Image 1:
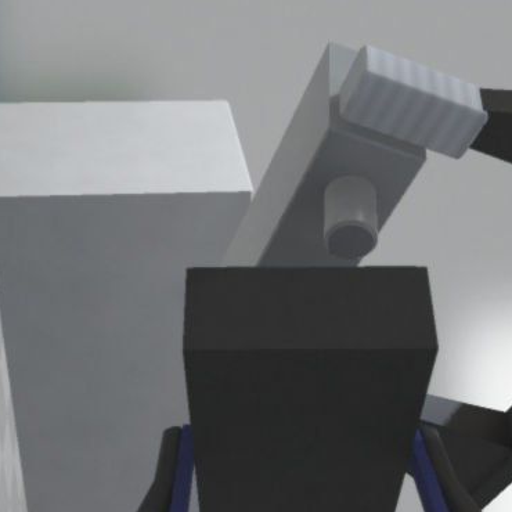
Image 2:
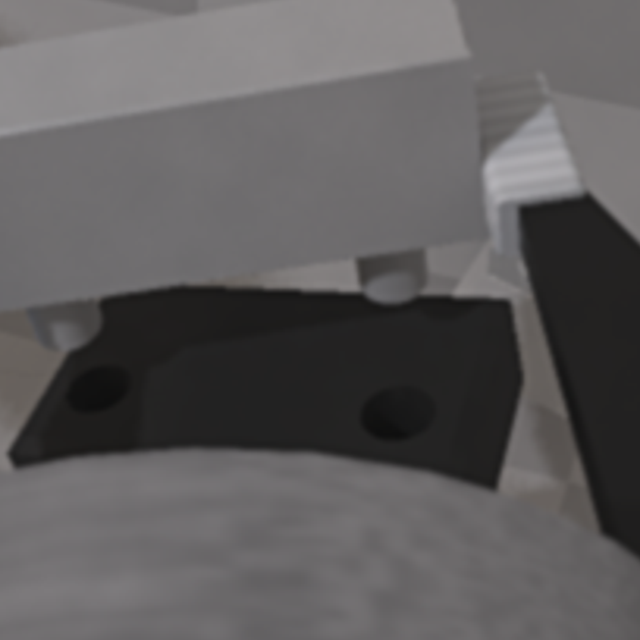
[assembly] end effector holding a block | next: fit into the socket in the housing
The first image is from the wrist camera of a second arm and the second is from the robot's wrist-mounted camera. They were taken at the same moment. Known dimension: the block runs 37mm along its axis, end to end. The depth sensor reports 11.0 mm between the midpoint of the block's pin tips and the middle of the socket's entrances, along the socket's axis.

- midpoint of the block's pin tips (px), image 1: (301, 322)
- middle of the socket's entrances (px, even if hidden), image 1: (334, 376)
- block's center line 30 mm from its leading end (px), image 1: (304, 209)
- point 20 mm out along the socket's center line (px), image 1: (328, 284)
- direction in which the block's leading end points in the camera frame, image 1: [-0.06, 0.77, -0.64]
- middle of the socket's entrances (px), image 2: (240, 400)
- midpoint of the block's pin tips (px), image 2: (229, 306)
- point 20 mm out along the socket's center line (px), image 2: (200, 277)
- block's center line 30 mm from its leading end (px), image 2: (180, 112)
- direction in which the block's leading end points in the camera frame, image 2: [0.20, 0.77, 0.61]
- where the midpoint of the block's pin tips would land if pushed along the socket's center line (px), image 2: (250, 371)
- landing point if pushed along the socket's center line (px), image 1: (303, 374)
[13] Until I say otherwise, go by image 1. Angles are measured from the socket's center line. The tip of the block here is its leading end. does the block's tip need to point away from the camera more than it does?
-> yes
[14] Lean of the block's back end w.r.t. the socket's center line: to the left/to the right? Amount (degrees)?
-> right, 3°
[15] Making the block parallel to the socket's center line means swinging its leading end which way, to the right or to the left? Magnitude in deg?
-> right, 3°
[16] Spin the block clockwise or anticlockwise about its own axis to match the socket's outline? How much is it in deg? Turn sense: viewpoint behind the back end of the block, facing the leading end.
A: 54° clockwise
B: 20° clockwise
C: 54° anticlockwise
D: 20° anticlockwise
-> B
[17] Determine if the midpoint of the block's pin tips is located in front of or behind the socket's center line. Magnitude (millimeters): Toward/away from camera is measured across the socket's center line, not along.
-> in front, 0.9 mm
